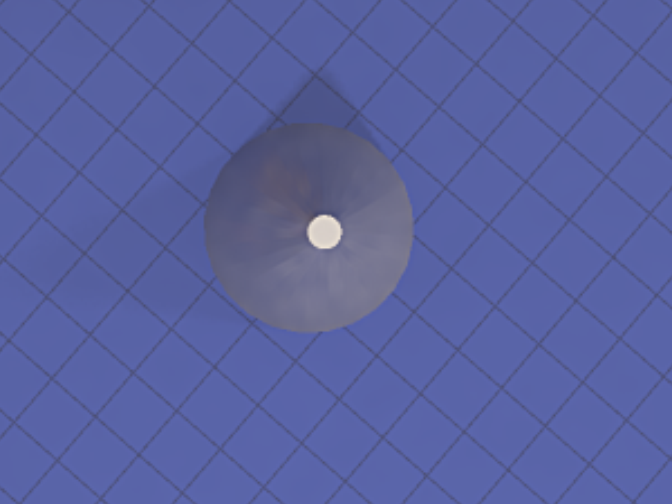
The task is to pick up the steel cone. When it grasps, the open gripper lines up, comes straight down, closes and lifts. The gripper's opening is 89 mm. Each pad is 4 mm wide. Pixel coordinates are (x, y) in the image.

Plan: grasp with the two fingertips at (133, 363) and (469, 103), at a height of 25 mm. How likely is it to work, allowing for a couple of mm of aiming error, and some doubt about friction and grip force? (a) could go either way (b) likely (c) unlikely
a
